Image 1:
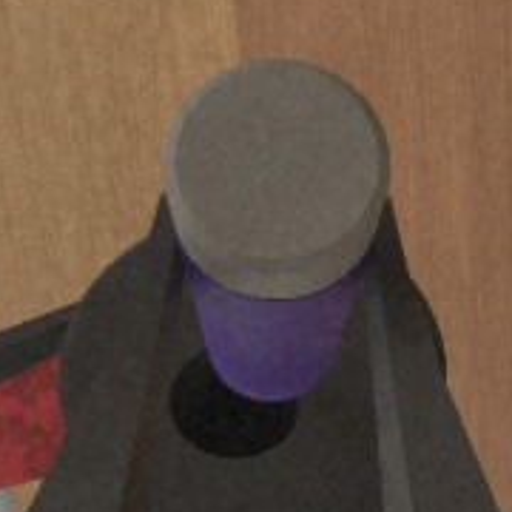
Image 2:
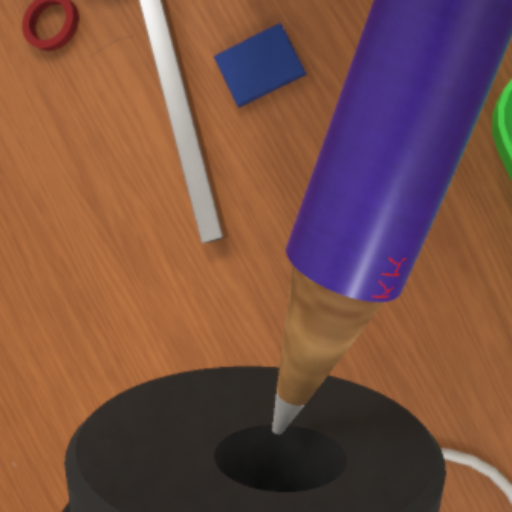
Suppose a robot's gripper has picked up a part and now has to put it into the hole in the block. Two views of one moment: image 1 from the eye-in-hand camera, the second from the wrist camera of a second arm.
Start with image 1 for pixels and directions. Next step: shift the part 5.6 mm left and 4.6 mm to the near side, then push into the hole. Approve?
Not yet. Swing the part's rear end 19.5° to the far side, pivoting on its leading end. Then make that move, and guide it straight in.

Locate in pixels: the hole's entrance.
[235, 399]

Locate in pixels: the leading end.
[271, 370]

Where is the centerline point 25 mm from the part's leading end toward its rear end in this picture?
[271, 345]

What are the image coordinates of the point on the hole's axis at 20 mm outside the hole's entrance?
[232, 336]

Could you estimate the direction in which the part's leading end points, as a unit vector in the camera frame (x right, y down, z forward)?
[0.04, 0.46, 0.88]

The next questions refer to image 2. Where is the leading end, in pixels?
[277, 430]

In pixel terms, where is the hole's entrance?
[280, 455]

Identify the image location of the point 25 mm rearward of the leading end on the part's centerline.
[330, 302]

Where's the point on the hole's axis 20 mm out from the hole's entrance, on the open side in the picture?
[286, 332]

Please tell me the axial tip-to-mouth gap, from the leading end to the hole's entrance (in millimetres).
0.4

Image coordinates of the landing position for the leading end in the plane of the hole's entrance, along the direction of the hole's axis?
[277, 433]

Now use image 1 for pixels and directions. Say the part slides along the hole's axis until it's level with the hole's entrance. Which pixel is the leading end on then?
[271, 372]
